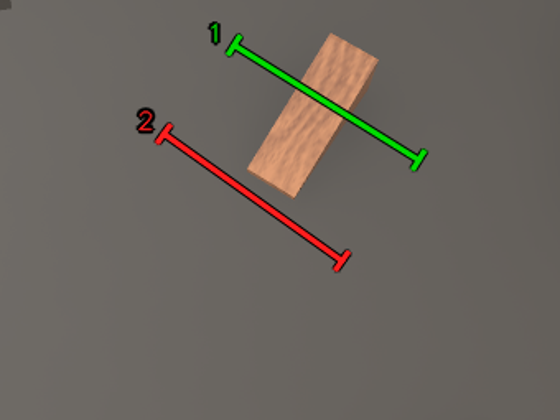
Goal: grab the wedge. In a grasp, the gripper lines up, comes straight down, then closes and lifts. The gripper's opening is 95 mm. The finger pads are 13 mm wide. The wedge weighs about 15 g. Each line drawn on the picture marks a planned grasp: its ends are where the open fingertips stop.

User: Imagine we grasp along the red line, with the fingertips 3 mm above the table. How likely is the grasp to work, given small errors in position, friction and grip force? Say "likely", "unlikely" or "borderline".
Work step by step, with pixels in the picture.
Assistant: Open fingertips: (164, 133) and (342, 260)
Way in: clear.
Between the pads: nothing. They close 4 mm to the side of it.
Answer: unlikely
